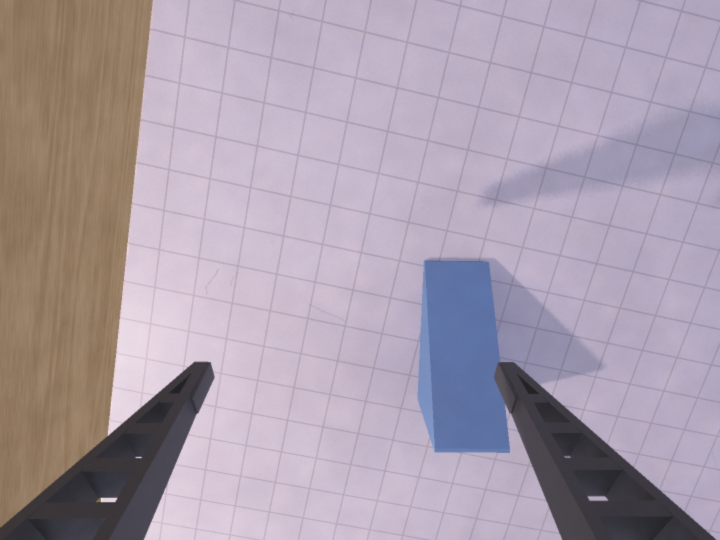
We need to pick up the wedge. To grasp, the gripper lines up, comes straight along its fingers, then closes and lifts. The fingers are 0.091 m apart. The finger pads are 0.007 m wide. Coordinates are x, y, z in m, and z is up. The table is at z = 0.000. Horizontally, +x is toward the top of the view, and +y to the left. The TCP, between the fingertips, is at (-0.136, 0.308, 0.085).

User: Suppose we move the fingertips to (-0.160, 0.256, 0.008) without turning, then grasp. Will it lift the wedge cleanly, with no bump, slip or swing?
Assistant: Yes
